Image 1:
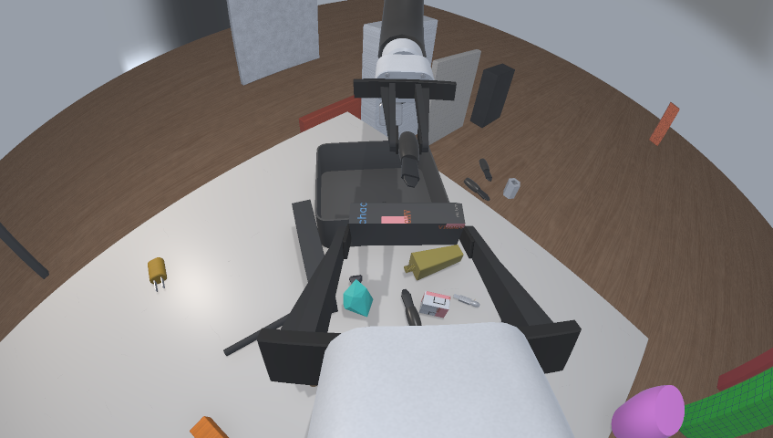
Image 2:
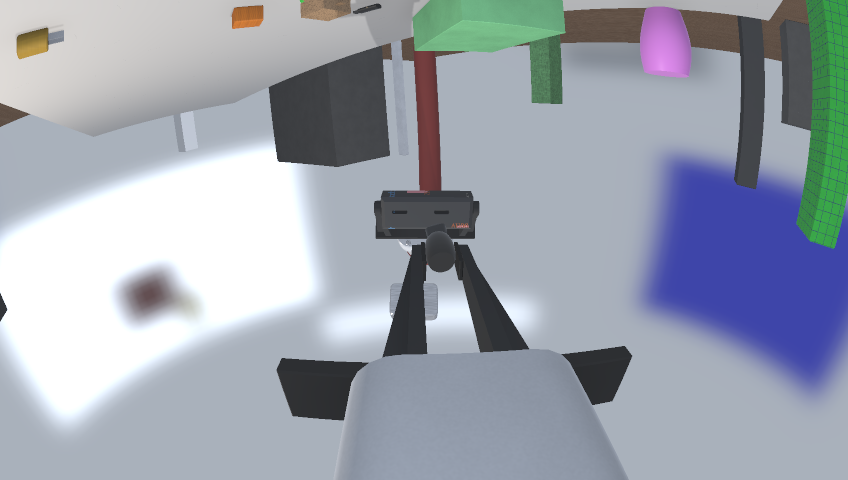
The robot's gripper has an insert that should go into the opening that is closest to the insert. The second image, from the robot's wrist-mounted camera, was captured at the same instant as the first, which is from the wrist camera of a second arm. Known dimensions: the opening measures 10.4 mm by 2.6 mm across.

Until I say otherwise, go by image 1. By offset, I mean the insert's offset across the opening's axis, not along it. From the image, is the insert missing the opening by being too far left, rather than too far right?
Yes
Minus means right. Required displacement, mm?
-5.4 mm
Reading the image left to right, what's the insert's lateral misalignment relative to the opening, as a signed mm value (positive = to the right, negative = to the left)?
-5.4 mm
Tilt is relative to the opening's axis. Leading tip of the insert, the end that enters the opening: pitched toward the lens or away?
Toward the lens
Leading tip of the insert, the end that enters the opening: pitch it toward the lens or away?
Away
